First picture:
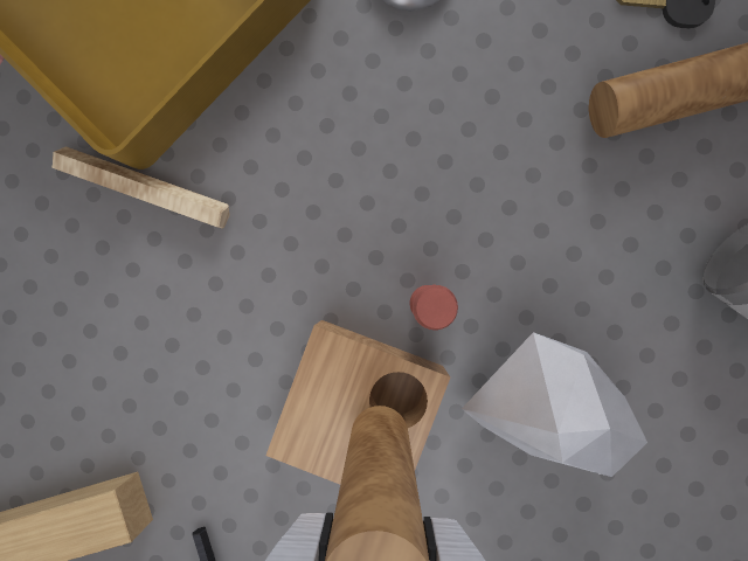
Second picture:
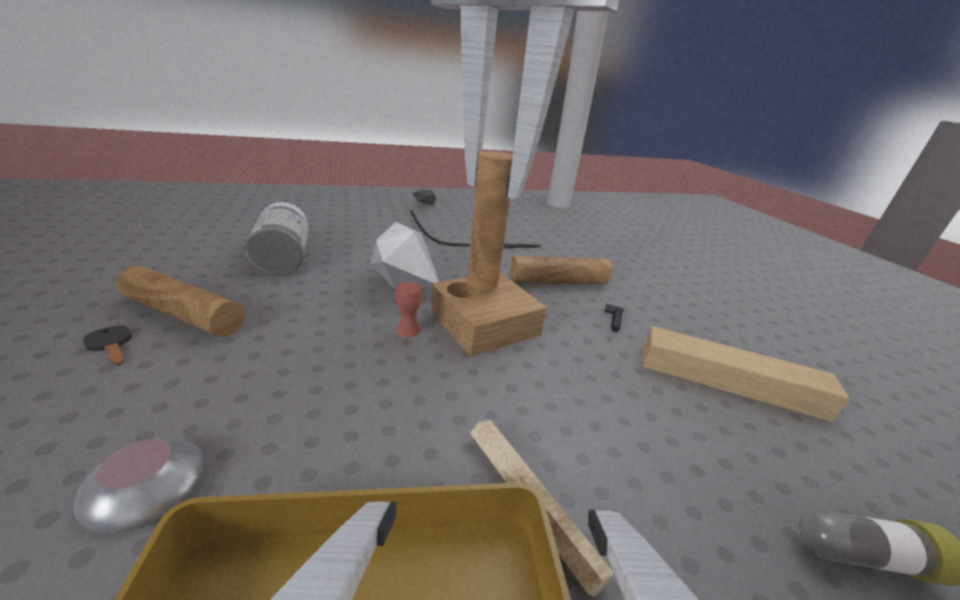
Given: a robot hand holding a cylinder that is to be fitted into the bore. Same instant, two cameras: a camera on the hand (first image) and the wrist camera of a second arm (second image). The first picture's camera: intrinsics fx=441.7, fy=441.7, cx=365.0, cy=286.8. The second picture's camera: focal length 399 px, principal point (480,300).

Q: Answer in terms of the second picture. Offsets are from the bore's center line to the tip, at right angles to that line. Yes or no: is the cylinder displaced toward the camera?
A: No

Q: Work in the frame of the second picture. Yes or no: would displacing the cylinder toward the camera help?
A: Yes

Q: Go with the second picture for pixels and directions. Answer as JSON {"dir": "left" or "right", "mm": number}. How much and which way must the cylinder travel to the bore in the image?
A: {"dir": "left", "mm": 16.2}
